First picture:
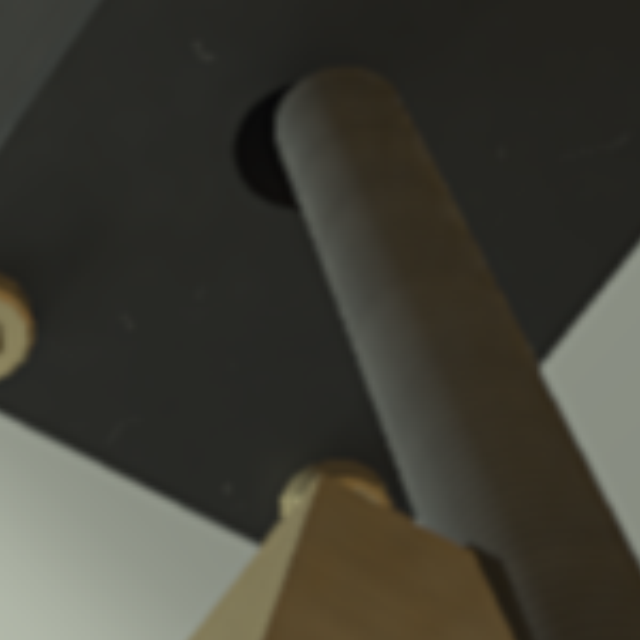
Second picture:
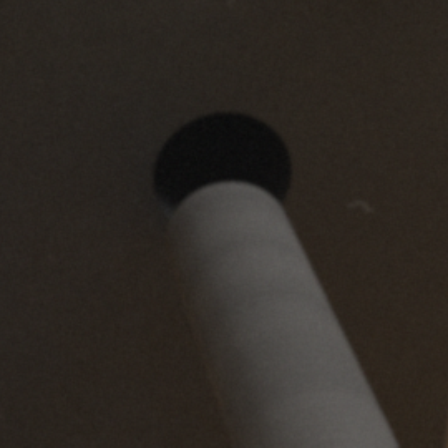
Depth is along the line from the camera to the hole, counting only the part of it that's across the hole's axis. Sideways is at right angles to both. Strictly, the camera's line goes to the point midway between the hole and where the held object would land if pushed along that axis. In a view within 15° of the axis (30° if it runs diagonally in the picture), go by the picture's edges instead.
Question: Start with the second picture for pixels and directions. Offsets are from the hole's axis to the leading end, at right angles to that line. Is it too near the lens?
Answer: No
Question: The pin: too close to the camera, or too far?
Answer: Too far
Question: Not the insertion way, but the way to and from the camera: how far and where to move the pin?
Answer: 2.7 mm closer to the camera
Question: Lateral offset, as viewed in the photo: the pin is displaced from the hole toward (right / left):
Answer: Left
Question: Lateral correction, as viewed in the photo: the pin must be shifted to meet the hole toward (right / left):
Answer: Right
